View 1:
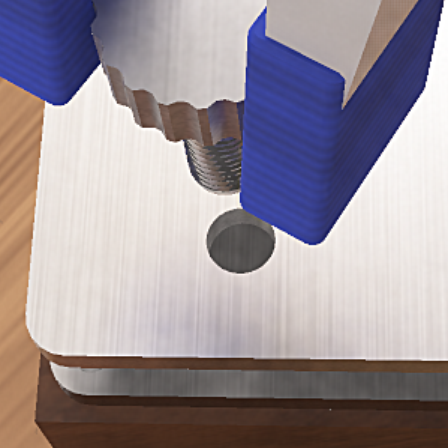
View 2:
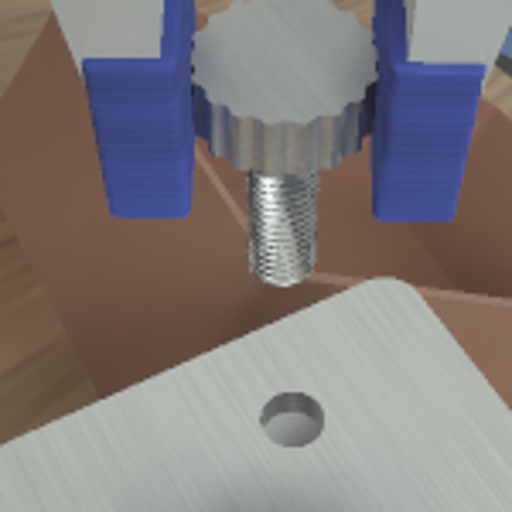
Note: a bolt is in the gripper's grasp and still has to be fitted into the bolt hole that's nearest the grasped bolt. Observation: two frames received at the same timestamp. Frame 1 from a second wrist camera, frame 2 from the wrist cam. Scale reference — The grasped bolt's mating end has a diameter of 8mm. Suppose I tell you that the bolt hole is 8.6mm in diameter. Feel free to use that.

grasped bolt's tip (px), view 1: (226, 161)
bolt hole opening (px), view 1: (240, 240)
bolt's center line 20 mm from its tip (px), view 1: (211, 74)
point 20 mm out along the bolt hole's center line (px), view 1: (230, 175)
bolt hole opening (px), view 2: (292, 419)
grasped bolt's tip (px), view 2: (281, 260)
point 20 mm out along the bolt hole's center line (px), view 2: (294, 330)
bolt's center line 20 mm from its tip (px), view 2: (283, 142)
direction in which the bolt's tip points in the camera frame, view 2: [-0.01, 0.67, 0.74]
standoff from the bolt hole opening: 0.030 m
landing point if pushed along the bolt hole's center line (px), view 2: (279, 403)
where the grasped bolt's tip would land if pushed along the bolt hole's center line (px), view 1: (242, 263)
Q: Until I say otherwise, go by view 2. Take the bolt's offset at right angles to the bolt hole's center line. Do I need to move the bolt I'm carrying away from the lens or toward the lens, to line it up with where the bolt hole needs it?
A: I need to move it toward the lens.
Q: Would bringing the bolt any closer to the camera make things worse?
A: No
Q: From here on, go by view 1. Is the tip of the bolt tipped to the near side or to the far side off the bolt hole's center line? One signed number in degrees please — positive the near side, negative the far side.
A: 0
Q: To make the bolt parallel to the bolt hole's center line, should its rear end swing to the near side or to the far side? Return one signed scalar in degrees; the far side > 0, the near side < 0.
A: 0
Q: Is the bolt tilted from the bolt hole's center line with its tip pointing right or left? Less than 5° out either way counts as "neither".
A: neither
